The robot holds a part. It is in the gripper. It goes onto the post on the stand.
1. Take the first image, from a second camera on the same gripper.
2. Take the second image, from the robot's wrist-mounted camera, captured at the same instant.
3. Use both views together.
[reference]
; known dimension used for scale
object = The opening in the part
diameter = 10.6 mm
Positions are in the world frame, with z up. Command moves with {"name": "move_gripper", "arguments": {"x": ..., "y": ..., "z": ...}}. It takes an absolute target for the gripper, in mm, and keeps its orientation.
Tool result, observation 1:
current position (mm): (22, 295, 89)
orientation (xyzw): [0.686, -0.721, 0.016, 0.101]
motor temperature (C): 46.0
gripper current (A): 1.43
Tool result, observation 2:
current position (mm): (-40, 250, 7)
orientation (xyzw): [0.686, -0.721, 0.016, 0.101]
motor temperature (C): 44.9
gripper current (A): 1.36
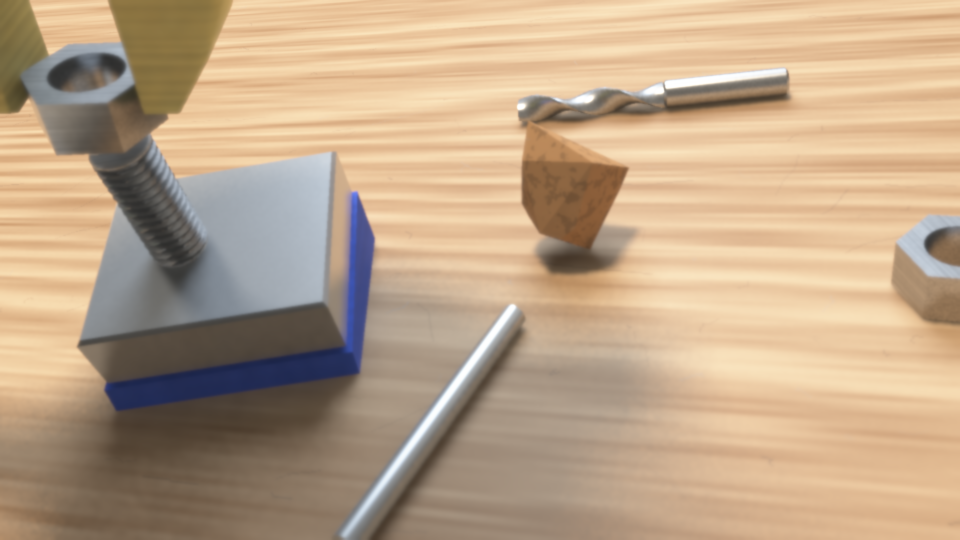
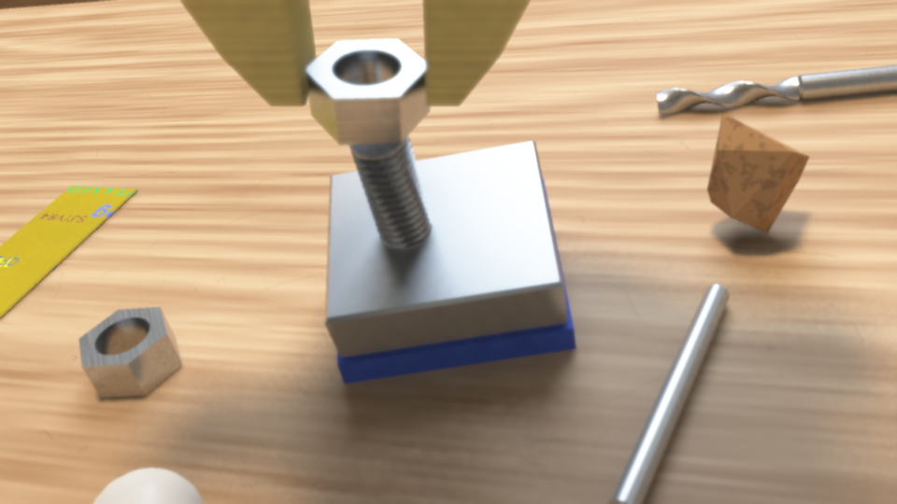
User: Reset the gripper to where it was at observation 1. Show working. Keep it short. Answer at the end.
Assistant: Now at (-40, 250, 7)
Move by (62, 45, 82)
x: -40 + 62 = 22
y: 250 + 45 = 295
z: 7 + 82 = 89
Answer: {"name": "move_gripper", "arguments": {"x": 22, "y": 295, "z": 89}}

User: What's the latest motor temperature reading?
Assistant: 44.9 C
